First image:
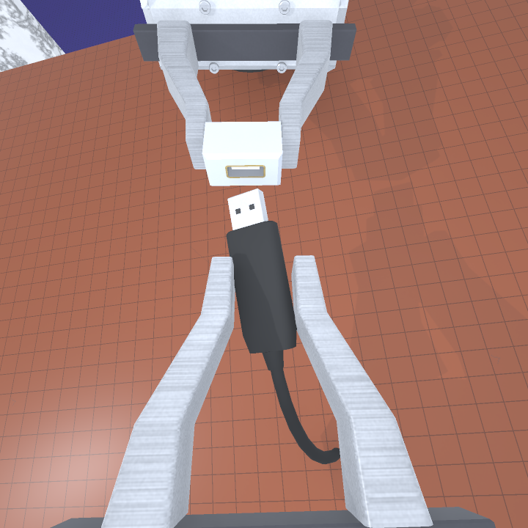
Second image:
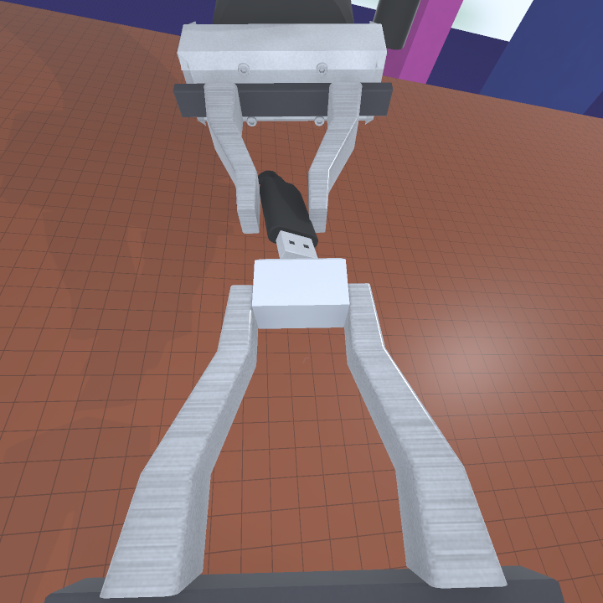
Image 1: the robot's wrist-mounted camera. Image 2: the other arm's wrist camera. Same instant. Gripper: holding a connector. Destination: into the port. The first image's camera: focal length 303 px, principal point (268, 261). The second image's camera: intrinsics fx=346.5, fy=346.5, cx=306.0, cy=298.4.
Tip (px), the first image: (245, 194)
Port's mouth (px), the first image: (245, 171)
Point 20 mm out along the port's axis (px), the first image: (244, 220)
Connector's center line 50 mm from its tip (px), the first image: (270, 339)
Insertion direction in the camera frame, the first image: [-0.02, -0.90, 0.44]
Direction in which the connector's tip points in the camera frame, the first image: [-0.18, -0.98, 0.13]
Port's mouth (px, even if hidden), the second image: (298, 269)
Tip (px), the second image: (299, 259)
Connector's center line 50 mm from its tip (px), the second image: (279, 190)
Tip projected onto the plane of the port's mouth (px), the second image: (299, 276)
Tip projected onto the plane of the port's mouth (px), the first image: (245, 180)
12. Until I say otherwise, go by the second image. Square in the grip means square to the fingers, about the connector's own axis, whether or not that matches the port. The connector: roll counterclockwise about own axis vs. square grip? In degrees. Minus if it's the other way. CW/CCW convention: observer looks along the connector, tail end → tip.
24
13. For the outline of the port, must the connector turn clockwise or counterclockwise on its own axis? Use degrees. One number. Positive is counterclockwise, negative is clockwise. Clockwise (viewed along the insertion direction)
-25
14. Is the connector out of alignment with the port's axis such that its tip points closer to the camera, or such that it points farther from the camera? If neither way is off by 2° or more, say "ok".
Closer
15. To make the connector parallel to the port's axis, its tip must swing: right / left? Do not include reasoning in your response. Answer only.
Left
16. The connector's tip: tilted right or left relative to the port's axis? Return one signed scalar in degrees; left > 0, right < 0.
-9
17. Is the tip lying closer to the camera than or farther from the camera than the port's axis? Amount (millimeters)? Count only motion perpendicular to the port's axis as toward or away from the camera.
Farther, 4.4 mm
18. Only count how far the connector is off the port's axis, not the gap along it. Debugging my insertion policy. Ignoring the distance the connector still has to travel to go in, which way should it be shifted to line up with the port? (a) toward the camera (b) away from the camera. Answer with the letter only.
a
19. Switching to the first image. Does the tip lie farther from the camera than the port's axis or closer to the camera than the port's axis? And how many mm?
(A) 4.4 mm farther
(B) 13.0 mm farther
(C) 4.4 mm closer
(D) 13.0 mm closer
A
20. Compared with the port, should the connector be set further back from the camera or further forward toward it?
Further forward
